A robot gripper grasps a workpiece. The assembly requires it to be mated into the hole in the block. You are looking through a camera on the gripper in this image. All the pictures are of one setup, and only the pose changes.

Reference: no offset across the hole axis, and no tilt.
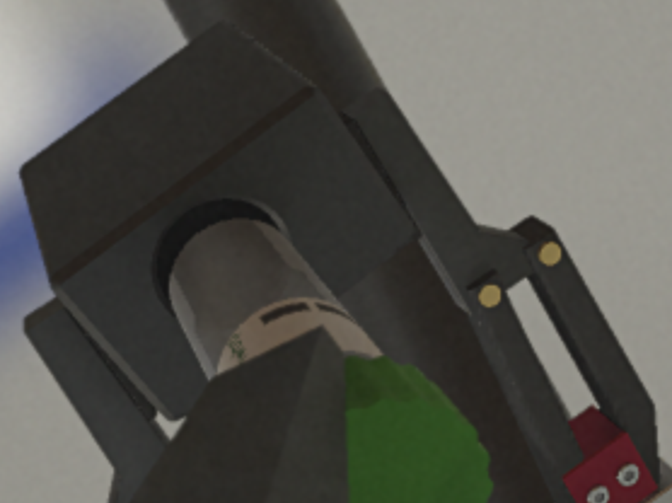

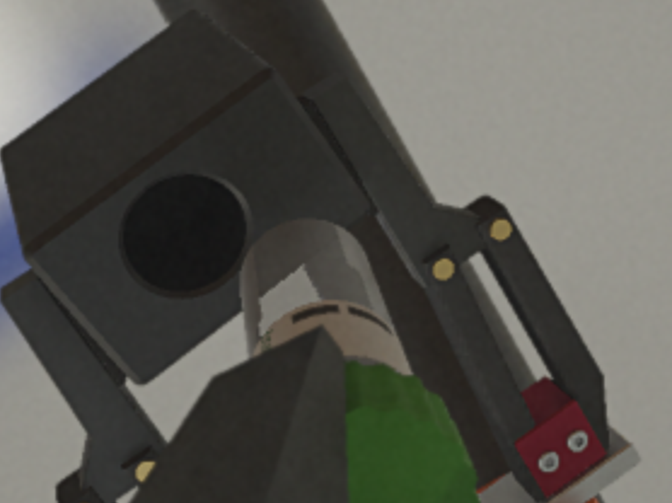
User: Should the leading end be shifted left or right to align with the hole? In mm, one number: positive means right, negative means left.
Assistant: -15.5
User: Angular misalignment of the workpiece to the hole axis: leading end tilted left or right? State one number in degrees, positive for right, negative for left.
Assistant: +11

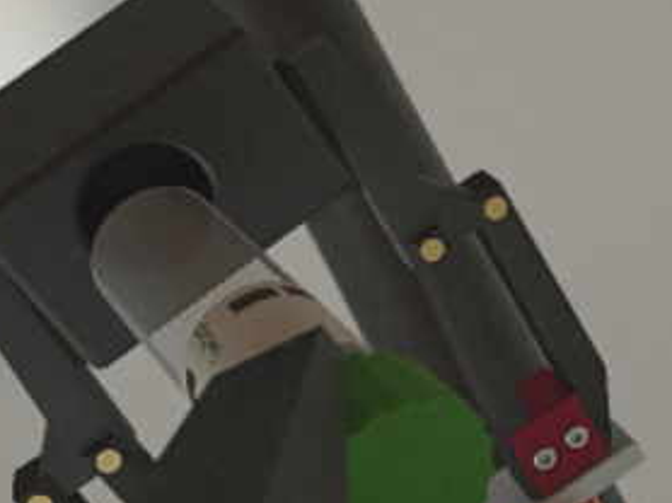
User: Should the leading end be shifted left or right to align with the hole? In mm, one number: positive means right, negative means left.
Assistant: +1.4
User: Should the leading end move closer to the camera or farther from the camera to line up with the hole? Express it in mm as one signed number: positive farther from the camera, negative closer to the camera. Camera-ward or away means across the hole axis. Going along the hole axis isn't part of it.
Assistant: -1.7
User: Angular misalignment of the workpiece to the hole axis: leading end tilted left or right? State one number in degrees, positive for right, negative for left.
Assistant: -12

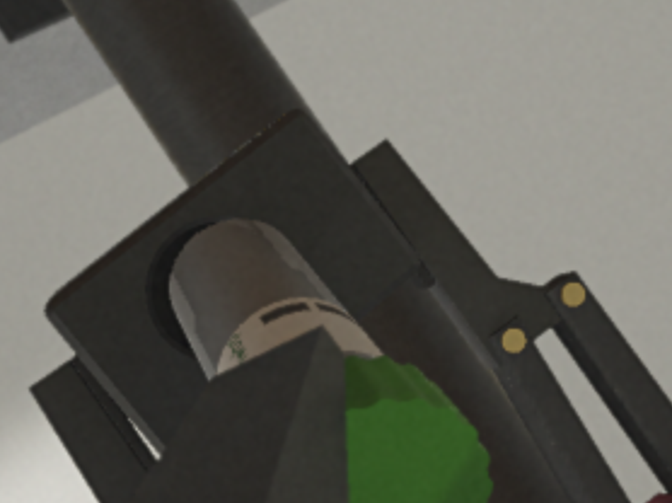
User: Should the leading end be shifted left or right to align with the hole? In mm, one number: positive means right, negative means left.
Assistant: -1.9
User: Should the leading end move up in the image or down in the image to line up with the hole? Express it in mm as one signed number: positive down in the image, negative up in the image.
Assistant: +1.7
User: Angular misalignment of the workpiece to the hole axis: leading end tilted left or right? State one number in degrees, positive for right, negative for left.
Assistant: -7

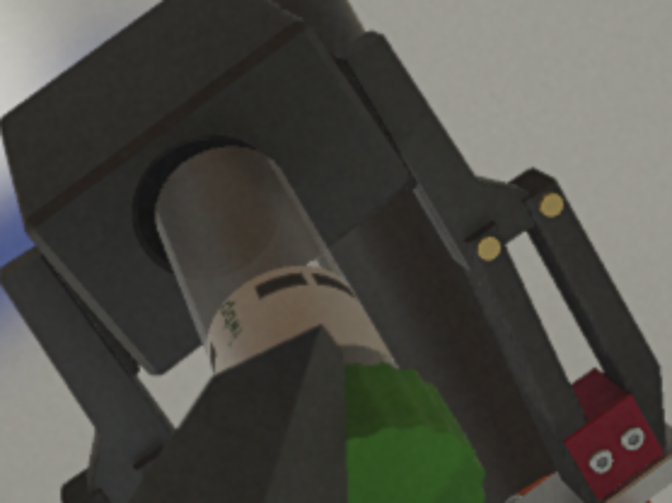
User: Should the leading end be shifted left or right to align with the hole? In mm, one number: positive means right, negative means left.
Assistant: -1.7
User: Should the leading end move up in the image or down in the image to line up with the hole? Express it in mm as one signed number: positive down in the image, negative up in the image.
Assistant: +1.5
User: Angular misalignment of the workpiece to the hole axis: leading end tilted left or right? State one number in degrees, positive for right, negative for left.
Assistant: -1

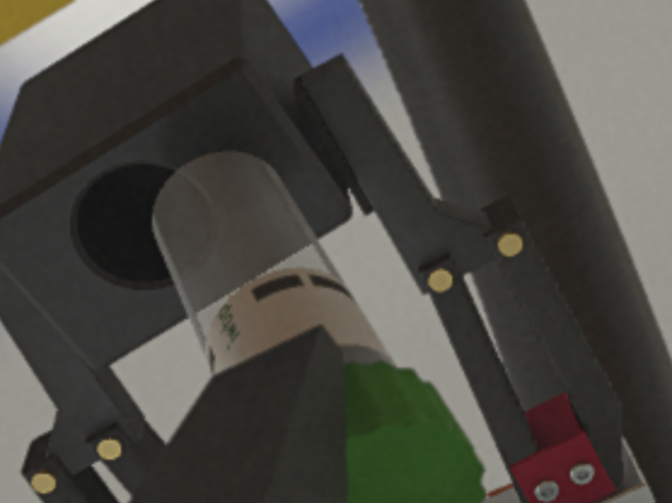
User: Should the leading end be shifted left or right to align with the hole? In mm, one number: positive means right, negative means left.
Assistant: -12.4
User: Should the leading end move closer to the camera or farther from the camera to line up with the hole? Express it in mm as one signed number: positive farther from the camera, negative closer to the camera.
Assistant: +9.2
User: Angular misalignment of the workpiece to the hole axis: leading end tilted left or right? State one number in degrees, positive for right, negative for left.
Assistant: -14

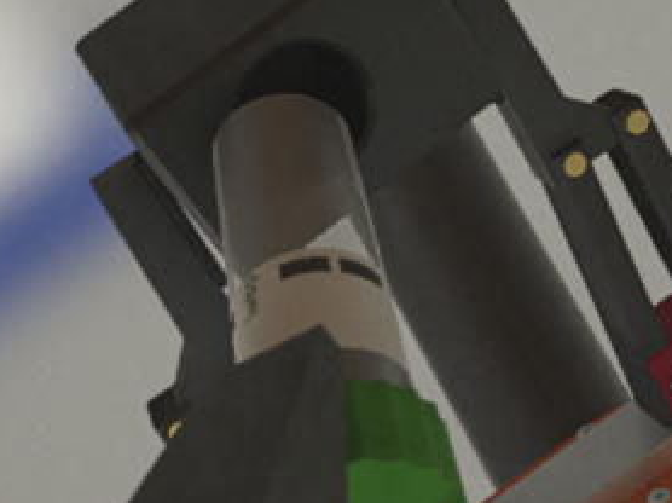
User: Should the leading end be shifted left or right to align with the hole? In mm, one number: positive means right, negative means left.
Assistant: +5.5
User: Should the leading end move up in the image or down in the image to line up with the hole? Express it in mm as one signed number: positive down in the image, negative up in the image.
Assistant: -4.0
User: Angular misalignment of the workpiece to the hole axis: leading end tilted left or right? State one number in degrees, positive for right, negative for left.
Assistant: +8

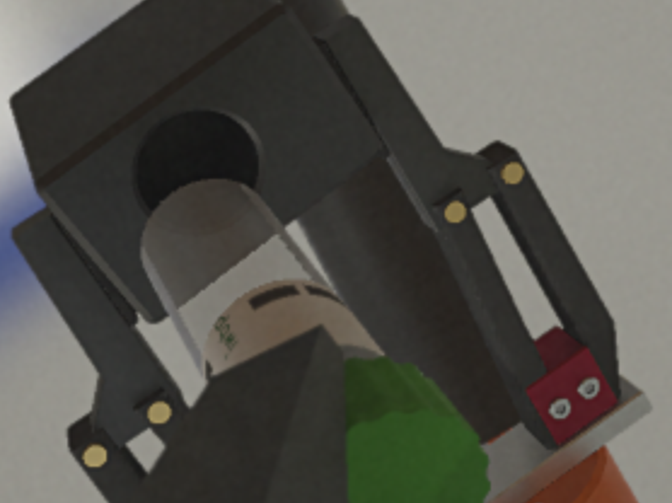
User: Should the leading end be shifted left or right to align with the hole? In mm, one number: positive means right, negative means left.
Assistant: +4.8
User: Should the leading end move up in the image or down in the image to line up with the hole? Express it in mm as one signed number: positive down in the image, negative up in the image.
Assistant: -3.2
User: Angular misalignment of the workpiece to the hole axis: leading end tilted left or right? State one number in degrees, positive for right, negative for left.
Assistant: -4
